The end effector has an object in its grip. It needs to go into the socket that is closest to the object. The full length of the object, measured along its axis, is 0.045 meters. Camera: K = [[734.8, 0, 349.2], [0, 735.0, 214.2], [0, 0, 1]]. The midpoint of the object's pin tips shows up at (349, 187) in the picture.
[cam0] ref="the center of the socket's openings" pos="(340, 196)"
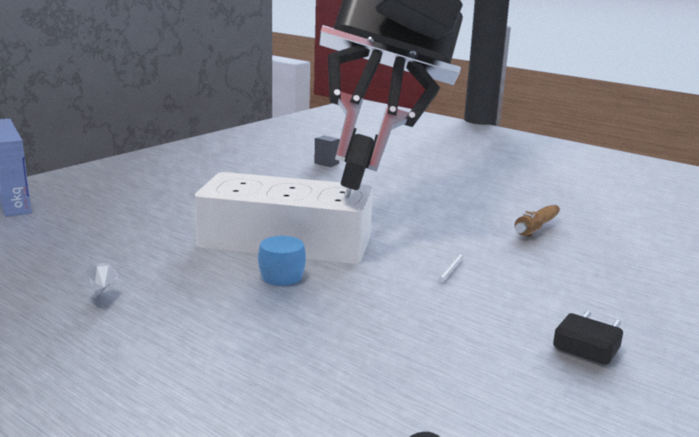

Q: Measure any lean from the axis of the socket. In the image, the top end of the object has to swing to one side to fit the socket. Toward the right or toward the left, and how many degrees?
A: Toward the left, 9°
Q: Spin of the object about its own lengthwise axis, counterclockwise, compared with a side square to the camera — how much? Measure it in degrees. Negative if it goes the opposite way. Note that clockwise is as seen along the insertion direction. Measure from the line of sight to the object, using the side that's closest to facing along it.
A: 0
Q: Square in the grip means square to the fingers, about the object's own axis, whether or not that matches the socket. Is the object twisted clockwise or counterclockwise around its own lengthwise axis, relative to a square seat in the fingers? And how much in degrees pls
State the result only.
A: 0 deg
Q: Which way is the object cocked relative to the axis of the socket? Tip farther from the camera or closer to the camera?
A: farther
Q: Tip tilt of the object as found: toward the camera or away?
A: As found, the tip is tilted 32° away from the camera.
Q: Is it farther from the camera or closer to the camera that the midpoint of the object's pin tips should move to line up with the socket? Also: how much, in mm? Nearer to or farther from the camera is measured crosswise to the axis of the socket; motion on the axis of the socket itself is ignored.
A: Hard to tell from this view: probably between 8.0 mm closer and 2.0 mm farther. I'd look again from closer, or from another side.
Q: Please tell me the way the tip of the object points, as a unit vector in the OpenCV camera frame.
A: [-0.18, 0.58, 0.79]
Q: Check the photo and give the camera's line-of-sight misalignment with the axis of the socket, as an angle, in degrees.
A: 70
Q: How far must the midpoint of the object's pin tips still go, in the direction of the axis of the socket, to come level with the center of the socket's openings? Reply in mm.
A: 5.8 mm
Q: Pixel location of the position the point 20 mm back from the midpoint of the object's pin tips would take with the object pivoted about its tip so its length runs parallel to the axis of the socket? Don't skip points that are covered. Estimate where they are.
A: (350, 162)
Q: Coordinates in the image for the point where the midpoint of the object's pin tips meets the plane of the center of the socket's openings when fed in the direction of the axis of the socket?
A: (349, 194)
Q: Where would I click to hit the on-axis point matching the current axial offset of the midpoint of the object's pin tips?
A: (340, 189)
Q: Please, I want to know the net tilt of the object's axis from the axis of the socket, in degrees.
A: 33
